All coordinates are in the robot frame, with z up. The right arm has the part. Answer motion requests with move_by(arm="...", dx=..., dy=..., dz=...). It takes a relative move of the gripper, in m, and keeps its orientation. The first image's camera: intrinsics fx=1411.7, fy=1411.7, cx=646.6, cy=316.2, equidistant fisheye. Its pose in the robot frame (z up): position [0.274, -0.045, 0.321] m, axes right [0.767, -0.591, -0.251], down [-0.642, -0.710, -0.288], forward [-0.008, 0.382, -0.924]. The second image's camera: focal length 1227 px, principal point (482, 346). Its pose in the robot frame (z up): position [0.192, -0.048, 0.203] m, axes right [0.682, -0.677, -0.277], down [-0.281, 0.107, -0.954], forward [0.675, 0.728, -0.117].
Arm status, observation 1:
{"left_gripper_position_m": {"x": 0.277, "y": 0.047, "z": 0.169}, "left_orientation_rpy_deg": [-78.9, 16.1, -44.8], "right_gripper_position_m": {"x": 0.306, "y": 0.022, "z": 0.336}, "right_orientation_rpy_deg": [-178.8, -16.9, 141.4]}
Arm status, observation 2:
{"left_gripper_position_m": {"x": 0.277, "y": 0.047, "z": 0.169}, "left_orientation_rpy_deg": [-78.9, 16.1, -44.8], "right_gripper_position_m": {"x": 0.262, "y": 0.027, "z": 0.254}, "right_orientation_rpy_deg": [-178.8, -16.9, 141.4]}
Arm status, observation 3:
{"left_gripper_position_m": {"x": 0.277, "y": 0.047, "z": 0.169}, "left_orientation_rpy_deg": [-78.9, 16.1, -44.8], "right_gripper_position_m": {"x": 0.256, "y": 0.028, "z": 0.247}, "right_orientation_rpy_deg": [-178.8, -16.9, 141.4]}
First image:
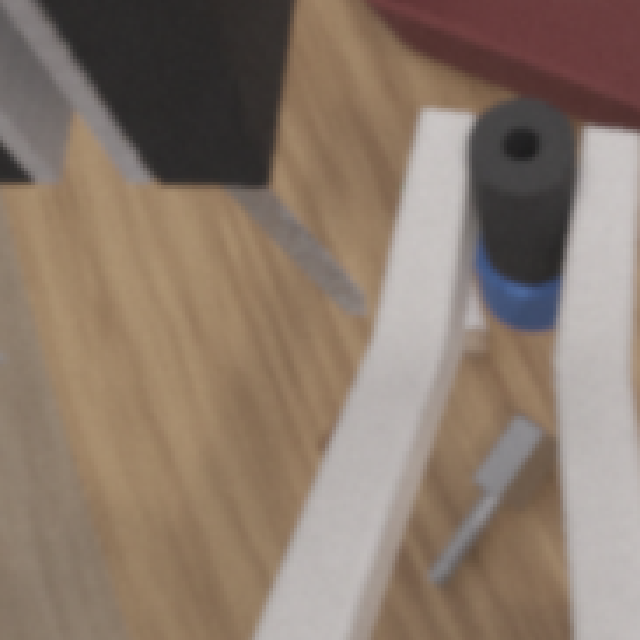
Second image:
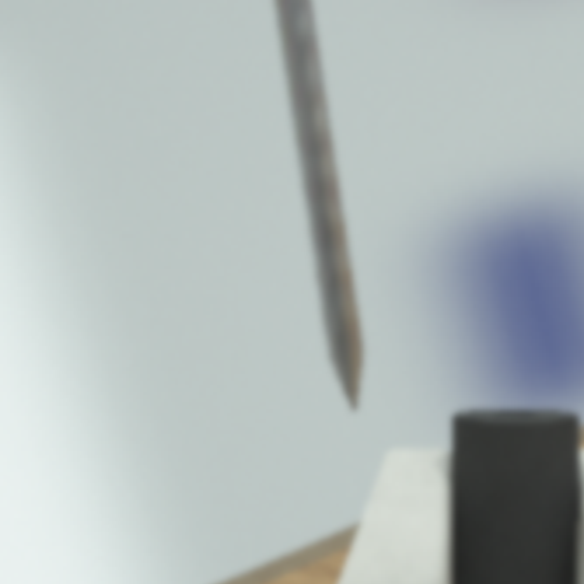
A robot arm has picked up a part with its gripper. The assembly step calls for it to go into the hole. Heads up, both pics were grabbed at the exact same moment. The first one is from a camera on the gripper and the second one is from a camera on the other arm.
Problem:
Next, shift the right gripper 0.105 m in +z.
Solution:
move_by(arm="right", dx=0.000, dy=0.000, dz=0.105)
